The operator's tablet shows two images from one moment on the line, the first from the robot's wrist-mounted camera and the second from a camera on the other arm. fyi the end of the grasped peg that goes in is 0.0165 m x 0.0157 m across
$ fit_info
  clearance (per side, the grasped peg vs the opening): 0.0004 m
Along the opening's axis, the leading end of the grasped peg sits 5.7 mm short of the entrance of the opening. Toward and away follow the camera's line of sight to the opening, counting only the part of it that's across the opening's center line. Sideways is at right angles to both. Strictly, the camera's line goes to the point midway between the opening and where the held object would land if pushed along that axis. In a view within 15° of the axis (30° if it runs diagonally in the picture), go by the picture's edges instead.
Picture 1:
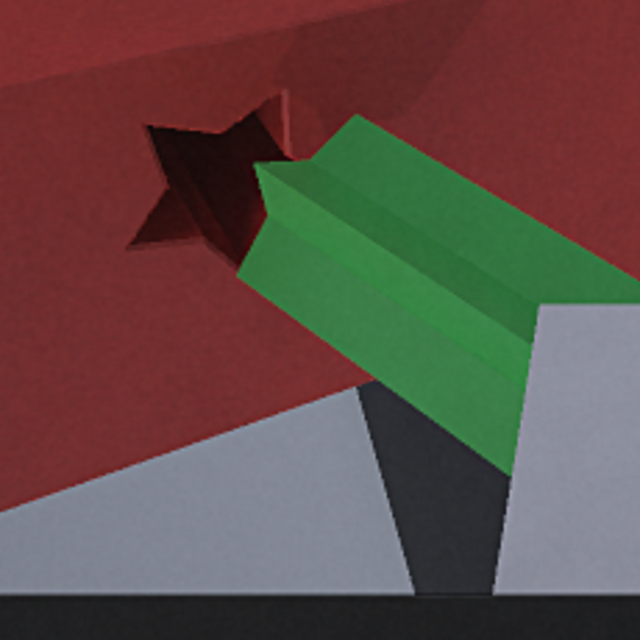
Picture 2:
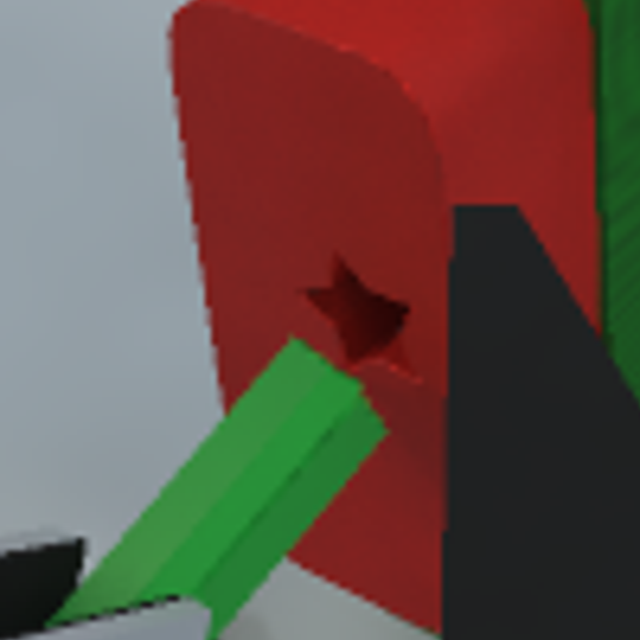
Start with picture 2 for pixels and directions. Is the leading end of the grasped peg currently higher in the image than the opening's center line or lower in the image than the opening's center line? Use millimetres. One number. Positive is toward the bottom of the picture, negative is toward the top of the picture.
+3.1
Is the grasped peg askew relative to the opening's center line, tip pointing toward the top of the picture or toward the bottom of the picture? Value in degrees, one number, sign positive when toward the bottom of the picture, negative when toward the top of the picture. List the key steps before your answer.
Tip at (334, 379)
30 mm back along its center line: (173, 571)
If it were straight, that would be at (167, 529)
The difference has a component of 36.6 px toward the bottom of the picture
At about 8.88 px/mm, that's 36.6 / 8.88 = 4.1 mm
Its back end leans asin(4.1 / 30) = 8° that way, so its tip points toward the top of the picture
Final answer: -8
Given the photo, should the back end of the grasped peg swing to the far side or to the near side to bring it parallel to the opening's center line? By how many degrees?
17° to the near side
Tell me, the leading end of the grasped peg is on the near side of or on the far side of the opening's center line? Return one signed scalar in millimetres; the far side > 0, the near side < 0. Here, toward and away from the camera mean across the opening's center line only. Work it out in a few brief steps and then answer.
Picture 2: tip at (334, 379), opening at (361, 321)
Picture 1: tip at (309, 202), opening at (232, 188)
Let g be the gap along the axis, d the offset away from picture 2's camera, and s the offset downward in picture 2
s ≈ 3.1 mm
In picture 2 it looks 6.9 mm out along the axis: 0.82 g + 0.57 d = 6.9
In picture 1 it looks 4.7 mm across the axis (right is positive): 0.57 d + 0.82 s = 4.7
Solving: g = 5.8 mm, d = 3.8 mm
Final answer: +3.8
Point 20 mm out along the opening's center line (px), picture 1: (307, 308)
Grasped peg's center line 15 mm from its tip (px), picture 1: (427, 280)
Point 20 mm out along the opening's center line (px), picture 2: (252, 417)
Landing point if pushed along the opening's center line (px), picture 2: (364, 353)
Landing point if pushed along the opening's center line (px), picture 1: (288, 172)
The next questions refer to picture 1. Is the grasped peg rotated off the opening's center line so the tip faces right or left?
Left
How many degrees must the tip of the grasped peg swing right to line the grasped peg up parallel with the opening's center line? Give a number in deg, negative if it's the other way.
+16
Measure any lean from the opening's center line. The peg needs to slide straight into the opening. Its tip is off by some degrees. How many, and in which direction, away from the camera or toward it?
10 degrees, toward the camera.
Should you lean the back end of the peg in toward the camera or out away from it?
toward
